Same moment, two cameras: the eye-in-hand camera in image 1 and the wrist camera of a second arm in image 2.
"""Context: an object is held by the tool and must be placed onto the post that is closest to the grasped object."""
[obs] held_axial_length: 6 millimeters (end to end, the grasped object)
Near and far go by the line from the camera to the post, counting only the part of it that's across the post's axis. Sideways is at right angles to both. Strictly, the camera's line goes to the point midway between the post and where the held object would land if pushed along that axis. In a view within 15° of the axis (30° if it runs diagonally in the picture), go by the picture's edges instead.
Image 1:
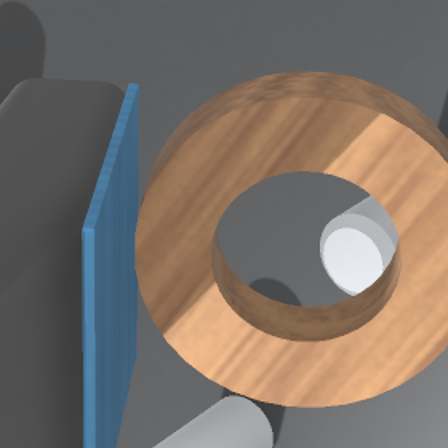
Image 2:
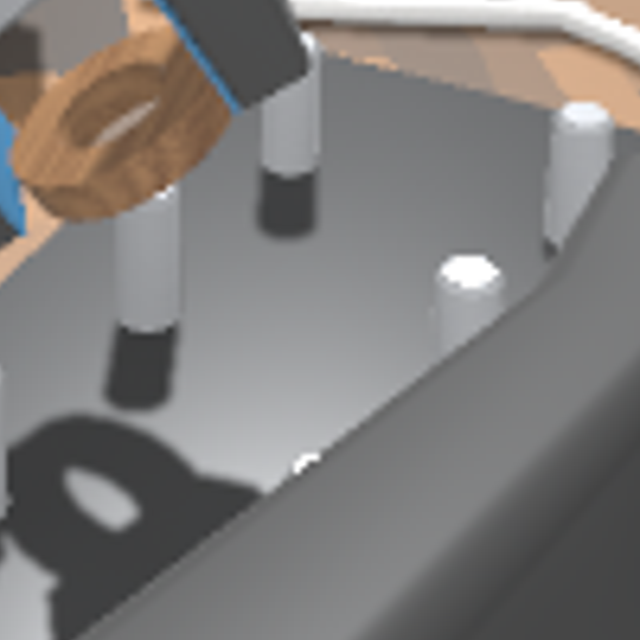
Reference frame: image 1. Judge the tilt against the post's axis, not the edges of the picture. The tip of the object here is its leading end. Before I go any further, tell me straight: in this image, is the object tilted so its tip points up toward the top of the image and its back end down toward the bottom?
Yes
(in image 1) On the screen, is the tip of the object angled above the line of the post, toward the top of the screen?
Yes
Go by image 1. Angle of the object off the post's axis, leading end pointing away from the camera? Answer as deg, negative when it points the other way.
23
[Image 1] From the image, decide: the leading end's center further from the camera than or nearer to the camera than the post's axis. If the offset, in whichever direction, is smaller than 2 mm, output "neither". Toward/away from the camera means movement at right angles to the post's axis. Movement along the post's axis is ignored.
nearer
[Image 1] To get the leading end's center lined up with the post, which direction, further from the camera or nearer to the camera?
further
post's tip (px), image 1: [352, 260]
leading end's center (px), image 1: [307, 225]
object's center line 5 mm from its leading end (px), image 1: [305, 254]
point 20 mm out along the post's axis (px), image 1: [214, 352]
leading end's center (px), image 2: [138, 141]
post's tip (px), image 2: [147, 184]
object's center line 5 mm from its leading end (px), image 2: [114, 108]
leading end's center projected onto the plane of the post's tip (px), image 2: [139, 219]
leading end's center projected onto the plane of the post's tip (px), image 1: [375, 184]
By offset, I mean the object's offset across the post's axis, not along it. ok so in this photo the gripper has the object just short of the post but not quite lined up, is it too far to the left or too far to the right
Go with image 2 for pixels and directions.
too far to the left
